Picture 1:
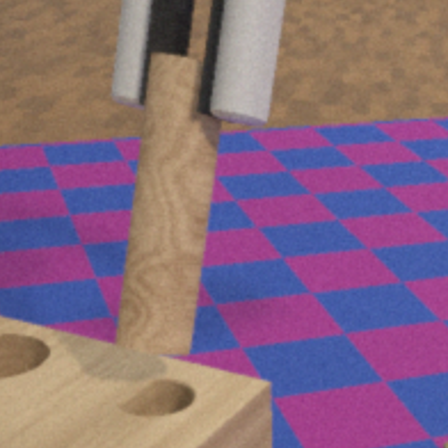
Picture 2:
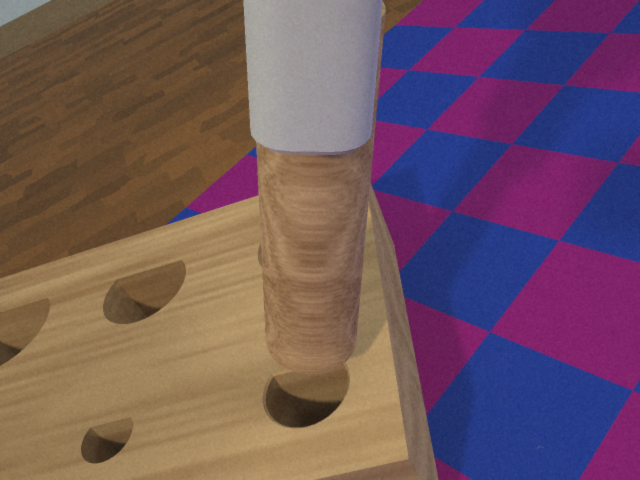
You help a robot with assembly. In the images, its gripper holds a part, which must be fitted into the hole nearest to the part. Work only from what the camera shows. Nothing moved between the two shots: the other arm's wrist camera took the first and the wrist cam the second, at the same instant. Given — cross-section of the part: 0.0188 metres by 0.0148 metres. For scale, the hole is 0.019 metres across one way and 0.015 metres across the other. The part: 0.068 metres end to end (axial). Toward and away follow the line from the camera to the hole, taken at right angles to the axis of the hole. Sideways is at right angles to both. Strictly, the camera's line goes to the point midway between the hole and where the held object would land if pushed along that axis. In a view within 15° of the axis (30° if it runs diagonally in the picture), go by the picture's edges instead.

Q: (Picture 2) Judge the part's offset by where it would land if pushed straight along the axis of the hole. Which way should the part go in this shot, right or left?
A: It should go left.
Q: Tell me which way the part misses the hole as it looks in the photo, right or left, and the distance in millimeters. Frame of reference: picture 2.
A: Right, 6.2 millimeters
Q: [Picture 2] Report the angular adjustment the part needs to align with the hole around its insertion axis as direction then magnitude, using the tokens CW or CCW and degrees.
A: CCW 1.7
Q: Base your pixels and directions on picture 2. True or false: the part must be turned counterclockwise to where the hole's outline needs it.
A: True
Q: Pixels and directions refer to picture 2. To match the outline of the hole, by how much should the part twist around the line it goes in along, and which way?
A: Anticlockwise, 1.7°.
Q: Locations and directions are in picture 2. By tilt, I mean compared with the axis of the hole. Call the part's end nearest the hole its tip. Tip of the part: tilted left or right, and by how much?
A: Left by 19.7°
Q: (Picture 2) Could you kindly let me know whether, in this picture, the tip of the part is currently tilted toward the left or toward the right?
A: The tip is tilted toward the left.
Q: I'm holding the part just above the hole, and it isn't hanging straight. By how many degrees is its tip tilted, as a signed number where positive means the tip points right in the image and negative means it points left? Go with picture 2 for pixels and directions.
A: -19.7°
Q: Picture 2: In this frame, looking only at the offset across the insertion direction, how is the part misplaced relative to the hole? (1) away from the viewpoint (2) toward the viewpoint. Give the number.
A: 1
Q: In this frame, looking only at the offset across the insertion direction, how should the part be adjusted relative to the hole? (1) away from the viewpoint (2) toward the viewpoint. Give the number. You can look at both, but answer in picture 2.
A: 2
